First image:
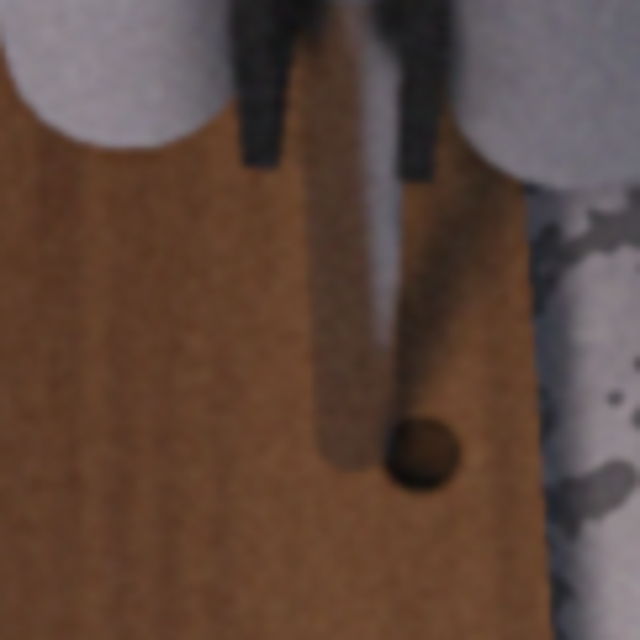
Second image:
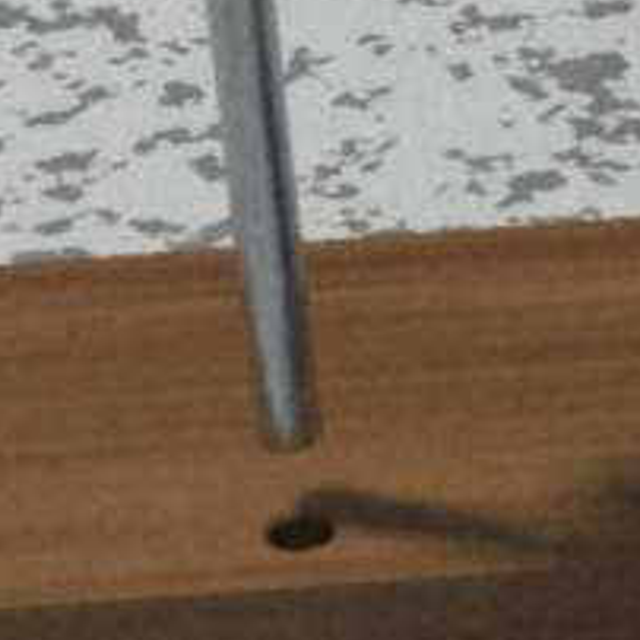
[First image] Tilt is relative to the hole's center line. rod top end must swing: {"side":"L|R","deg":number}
{"side":"L","deg":3}
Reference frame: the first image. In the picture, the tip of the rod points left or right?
left
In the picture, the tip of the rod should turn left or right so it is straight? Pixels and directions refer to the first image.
right
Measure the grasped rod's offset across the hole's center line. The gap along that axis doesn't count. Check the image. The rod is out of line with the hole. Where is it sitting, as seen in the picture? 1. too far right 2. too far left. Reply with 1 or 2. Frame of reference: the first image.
2
